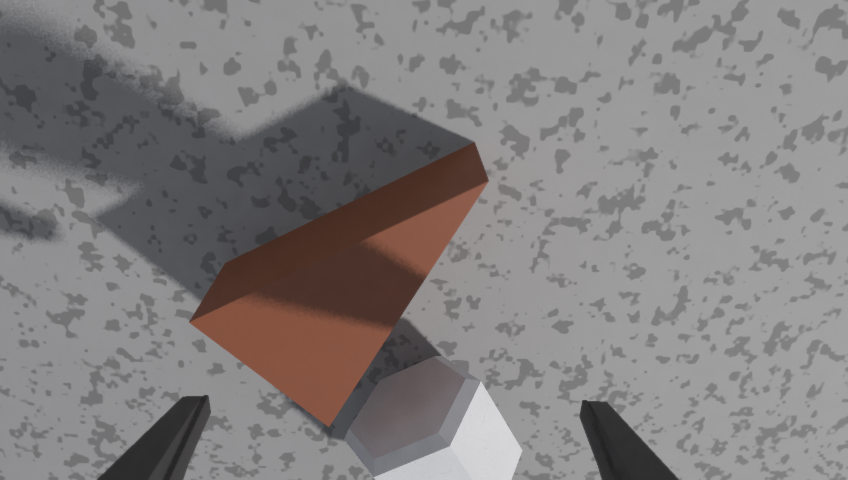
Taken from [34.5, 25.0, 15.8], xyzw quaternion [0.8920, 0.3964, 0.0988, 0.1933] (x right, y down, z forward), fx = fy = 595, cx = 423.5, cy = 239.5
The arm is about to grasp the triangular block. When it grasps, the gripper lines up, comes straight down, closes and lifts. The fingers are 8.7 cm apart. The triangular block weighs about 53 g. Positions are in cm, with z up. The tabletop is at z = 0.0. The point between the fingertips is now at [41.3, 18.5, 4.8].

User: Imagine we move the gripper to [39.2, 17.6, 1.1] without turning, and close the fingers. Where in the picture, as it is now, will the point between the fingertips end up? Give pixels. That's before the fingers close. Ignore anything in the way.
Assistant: [327, 291]

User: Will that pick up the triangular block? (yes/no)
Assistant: yes

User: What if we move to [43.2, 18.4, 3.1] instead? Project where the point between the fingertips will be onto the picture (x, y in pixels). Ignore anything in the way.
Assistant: [443, 405]

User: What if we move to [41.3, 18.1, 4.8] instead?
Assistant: [386, 413]

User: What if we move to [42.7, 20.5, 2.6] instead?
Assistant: [488, 337]

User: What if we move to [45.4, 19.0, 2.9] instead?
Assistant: [508, 433]

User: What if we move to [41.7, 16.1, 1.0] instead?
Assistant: [349, 369]
